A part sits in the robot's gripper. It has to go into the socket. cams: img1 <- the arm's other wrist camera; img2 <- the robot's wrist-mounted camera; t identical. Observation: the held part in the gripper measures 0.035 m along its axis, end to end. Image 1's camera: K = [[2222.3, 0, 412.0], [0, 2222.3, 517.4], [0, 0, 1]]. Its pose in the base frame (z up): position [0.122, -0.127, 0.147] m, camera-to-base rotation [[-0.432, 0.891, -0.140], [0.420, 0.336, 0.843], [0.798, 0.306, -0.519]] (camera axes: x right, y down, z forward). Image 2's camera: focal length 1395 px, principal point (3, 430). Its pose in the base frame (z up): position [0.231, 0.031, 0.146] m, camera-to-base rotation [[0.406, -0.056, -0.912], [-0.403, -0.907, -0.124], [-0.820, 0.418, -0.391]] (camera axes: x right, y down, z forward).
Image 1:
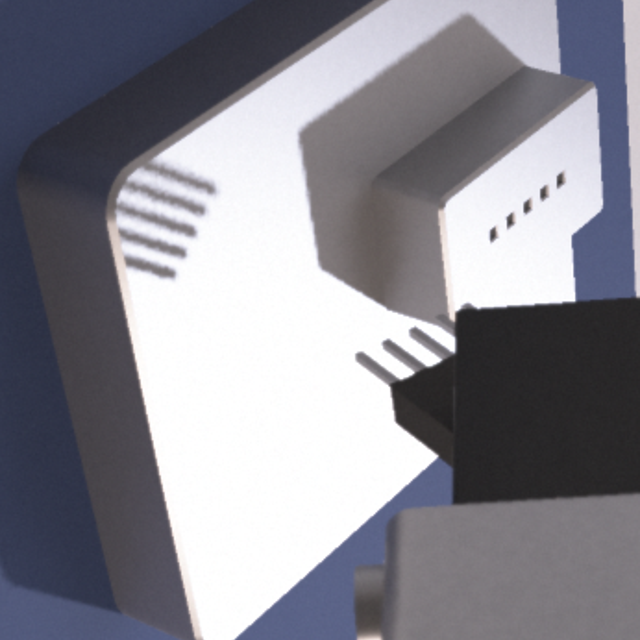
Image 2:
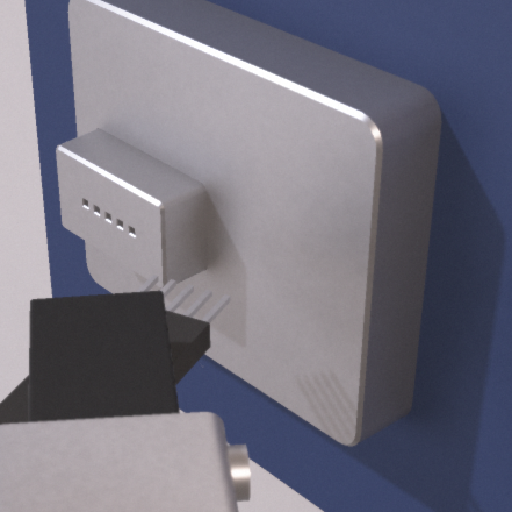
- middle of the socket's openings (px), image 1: (528, 206)
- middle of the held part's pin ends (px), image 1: (412, 331)
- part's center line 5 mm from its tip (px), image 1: (447, 356)
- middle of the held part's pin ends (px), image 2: (191, 287)
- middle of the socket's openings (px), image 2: (108, 217)
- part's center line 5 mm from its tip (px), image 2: (170, 308)
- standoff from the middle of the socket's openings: 2.9 mm
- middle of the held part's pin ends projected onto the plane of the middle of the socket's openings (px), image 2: (209, 278)
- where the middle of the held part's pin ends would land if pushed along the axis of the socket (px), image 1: (383, 321)
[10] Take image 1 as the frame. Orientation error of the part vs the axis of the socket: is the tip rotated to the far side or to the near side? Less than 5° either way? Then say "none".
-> far side
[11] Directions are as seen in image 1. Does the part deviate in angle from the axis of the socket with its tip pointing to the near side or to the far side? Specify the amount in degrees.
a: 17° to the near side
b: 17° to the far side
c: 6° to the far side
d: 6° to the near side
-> b
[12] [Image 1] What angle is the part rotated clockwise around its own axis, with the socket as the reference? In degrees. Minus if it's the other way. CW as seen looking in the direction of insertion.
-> 0
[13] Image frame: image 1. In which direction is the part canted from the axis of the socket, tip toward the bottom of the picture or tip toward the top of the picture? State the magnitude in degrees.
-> up, 11°
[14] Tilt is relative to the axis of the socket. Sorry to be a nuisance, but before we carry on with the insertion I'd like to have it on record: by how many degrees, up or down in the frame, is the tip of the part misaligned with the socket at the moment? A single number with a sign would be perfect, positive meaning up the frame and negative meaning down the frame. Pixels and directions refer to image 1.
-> +11°
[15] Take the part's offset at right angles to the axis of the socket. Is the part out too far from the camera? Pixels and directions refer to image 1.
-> No
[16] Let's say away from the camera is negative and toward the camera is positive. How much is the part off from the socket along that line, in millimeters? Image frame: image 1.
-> +16.2 mm
